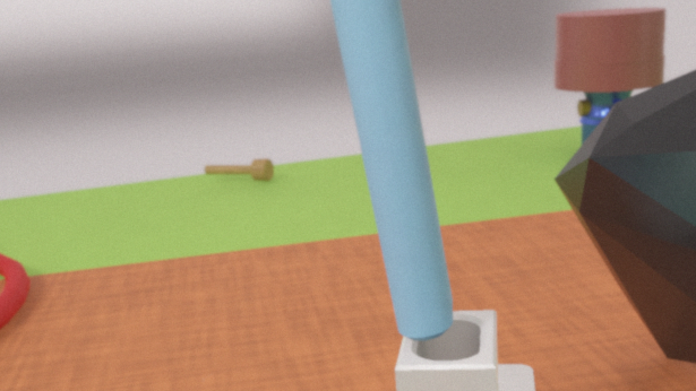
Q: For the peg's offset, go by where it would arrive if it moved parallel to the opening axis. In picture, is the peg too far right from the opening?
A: No
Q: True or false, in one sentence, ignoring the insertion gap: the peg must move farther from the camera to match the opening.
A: False, it must not move farther from the camera.
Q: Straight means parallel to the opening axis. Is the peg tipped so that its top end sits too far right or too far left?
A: left
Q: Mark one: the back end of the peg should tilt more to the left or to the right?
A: right
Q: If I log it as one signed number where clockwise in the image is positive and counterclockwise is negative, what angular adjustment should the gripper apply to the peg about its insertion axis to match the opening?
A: 3°
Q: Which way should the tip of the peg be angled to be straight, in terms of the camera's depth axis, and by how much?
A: Toward the camera, 3°
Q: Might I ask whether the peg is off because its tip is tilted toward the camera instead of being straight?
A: No
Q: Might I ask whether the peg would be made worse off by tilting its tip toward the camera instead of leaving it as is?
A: No
